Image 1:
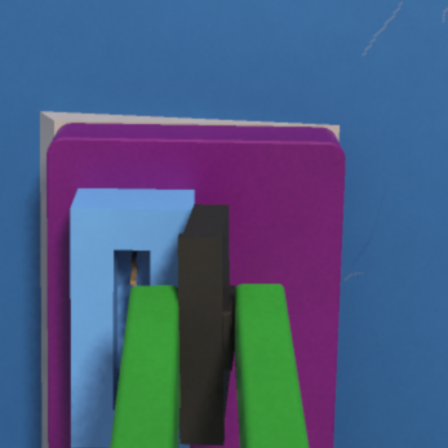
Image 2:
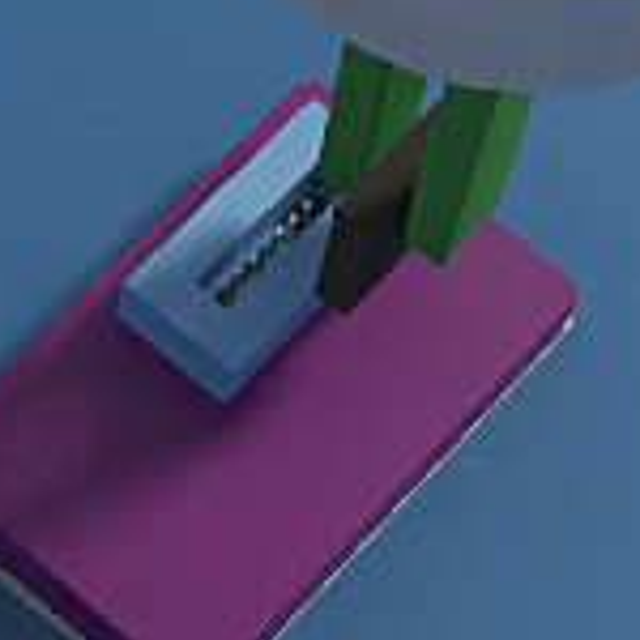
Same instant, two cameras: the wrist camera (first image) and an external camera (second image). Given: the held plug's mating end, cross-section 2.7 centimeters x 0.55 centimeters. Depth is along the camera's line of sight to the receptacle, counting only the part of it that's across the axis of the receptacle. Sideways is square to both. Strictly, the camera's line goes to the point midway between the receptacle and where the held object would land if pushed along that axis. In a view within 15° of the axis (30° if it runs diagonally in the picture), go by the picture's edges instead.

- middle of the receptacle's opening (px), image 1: (131, 331)
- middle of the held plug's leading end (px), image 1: (212, 288)
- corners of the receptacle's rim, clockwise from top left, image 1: (113, 249), (150, 250), (148, 410), (112, 410)
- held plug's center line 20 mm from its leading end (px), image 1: (201, 340)
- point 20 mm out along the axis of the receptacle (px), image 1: (120, 402)
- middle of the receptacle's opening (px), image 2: (274, 232)
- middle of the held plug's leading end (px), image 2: (386, 247)
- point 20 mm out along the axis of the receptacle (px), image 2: (299, 159)
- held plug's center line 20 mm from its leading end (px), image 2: (413, 157)
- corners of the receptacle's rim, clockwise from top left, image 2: (194, 282), (320, 158), (353, 184), (227, 309)
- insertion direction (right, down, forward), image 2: [-0.09, 0.53, 0.84]
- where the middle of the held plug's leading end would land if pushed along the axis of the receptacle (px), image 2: (384, 253)
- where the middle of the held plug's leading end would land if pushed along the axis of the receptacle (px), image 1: (212, 284)

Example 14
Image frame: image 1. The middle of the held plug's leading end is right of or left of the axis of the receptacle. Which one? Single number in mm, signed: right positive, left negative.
+12.4

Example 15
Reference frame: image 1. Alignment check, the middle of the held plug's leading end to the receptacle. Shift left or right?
left

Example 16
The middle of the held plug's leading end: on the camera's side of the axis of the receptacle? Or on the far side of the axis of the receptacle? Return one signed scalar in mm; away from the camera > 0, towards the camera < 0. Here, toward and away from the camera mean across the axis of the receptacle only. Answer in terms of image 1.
-8.9

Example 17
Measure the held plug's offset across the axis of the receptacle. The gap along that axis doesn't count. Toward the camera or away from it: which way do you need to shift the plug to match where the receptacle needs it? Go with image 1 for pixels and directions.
Away

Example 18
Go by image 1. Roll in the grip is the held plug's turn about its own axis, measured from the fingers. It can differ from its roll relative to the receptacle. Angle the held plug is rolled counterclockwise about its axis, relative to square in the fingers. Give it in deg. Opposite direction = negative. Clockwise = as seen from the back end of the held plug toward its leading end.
0

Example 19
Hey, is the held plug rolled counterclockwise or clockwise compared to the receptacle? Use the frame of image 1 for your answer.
counterclockwise

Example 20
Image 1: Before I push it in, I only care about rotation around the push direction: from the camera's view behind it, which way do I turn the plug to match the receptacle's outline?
Clockwise

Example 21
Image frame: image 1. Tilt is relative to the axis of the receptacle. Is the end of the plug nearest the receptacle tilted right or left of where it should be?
right

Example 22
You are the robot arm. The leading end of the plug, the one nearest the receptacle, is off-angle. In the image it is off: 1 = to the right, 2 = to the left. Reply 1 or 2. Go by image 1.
1

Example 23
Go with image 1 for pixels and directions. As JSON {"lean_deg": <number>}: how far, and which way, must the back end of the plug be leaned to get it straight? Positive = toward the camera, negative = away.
{"lean_deg": -5}

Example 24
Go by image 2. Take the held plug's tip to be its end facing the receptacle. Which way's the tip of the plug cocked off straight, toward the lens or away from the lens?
Toward

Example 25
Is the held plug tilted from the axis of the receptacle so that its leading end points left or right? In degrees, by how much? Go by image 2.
right, 3 deg
